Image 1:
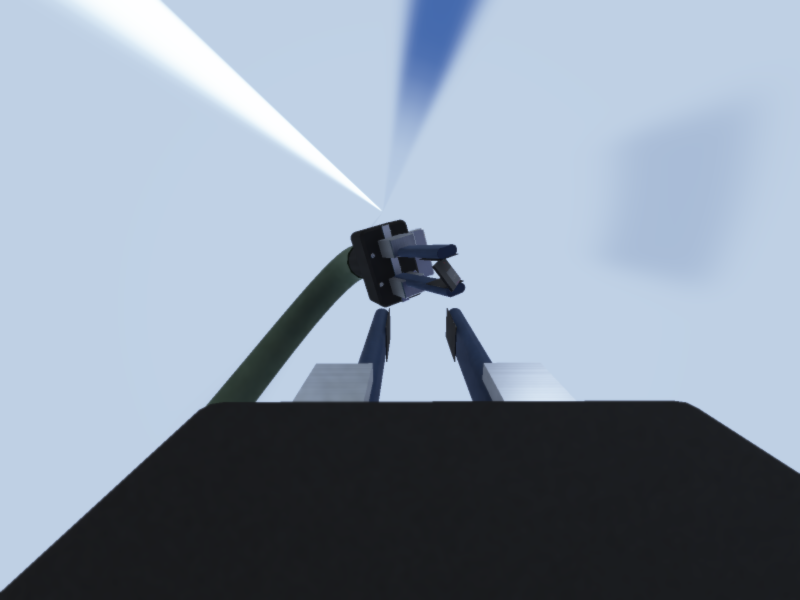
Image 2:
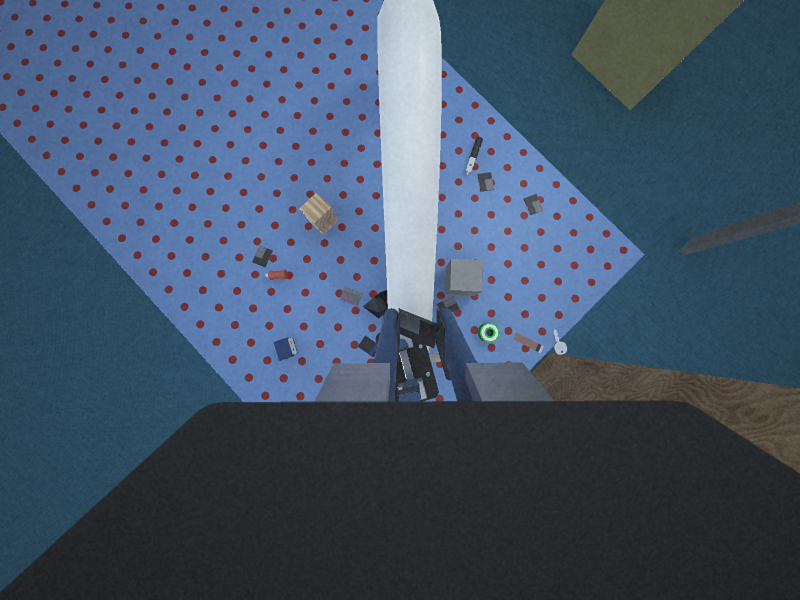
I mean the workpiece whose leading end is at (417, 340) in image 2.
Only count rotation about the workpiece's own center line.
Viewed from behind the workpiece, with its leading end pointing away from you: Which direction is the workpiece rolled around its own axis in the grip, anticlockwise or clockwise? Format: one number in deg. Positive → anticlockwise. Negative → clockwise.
-25
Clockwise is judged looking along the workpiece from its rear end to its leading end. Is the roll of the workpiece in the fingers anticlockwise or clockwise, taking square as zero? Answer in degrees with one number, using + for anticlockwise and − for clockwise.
-25
